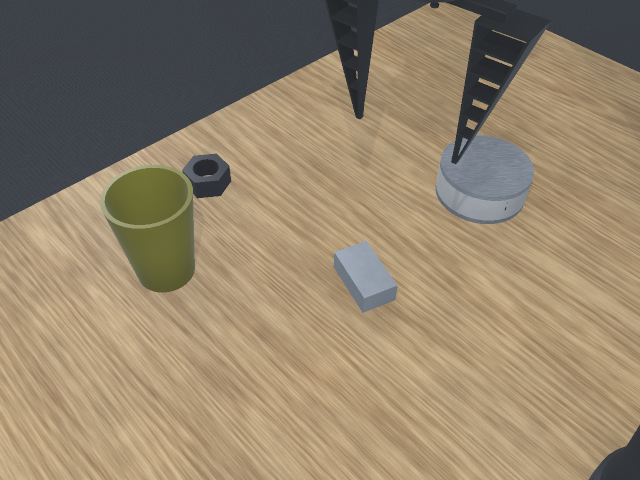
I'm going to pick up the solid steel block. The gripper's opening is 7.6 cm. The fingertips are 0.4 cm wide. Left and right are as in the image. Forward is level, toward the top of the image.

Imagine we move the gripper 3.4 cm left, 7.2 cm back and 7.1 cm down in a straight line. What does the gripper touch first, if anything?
Nothing
